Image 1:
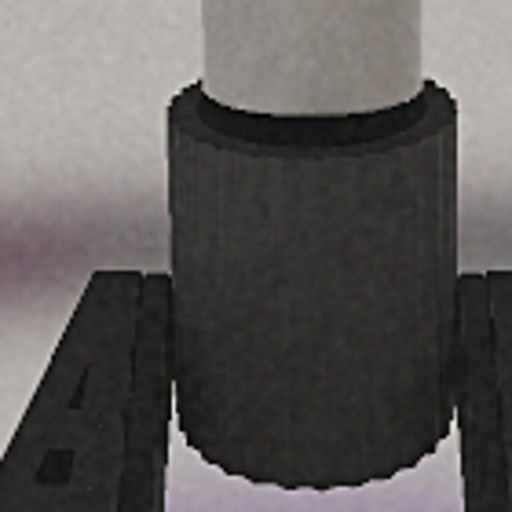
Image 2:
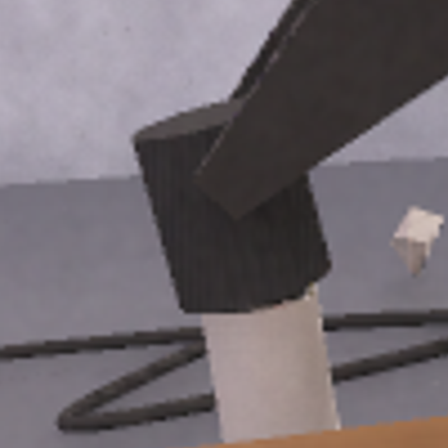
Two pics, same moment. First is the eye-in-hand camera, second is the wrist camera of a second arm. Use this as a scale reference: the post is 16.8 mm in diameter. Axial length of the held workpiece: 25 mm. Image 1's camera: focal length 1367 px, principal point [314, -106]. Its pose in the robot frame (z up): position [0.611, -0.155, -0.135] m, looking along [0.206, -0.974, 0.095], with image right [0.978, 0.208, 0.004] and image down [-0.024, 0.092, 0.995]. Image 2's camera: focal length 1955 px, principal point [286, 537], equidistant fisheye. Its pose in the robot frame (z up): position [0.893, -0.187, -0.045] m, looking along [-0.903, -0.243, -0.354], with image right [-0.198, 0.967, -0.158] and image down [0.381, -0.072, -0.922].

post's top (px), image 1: [312, 88]
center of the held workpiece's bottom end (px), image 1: [311, 104]
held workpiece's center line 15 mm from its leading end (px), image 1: [313, 285]
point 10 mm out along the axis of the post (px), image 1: [313, 216]
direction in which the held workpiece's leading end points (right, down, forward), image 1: [-0.01, -0.98, -0.19]
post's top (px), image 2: [257, 294]
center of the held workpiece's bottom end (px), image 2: [255, 286]
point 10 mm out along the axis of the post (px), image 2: [246, 226]
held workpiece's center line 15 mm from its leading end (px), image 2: [228, 186]
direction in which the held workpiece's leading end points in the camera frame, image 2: [0.25, 0.90, 0.35]
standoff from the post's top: 1 mm
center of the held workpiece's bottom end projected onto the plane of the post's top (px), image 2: [257, 294]
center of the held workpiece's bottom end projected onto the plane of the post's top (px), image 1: [311, 88]
